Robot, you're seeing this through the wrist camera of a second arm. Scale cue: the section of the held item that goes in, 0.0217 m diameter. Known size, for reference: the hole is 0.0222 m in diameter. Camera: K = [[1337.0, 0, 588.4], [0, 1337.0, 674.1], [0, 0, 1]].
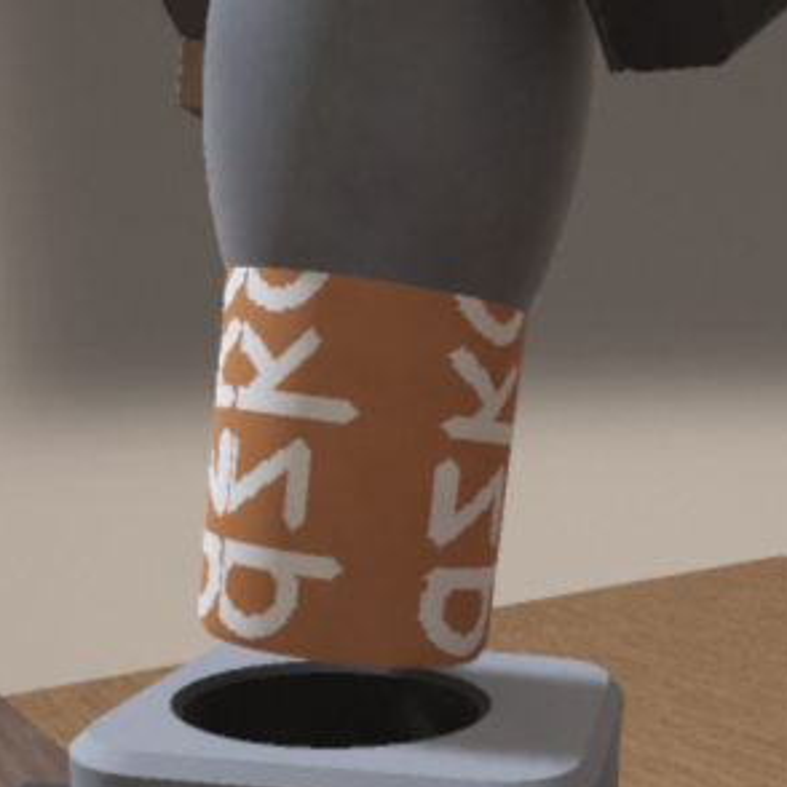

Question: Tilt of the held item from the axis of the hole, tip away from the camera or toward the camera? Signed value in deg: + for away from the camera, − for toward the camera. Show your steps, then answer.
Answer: If it were straight, the held item would be seen about 76° from end-on
It's seen about 81° from end-on
Its back end leans 81 - 76 = 5° away from the camera, so its tip points toward the camera
So: -5
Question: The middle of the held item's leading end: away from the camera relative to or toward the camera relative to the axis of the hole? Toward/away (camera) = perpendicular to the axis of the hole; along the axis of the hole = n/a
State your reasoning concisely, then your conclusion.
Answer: Tip at (344, 640), hole at (334, 699)
Gap along the axis ≈ 4.1 mm
Pushed straight in, it lands at (344, 692)
Its miss has a component of 7.5 px away from the camera
Scale that way ≈ 3.62 px/mm
Offset = 7.5 / 3.62 = 2.1 mm
So: Away
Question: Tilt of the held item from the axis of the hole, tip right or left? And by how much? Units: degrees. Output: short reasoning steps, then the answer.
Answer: Tip at (344, 640)
30 mm back along its center line: (386, 235)
If it were straight, that would be at (347, 228)
The difference has a component of 40.1 px right
At about 14.15 px/mm, that's 40.1 / 14.15 = 2.8 mm
Its back end leans asin(2.8 / 30) = 5° that way, so its tip points left
So: 5° left
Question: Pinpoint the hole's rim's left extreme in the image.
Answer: (182, 699)
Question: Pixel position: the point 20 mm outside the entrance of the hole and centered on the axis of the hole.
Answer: (335, 432)
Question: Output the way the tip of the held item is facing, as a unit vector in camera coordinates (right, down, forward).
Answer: [-0.13, 0.98, 0.17]
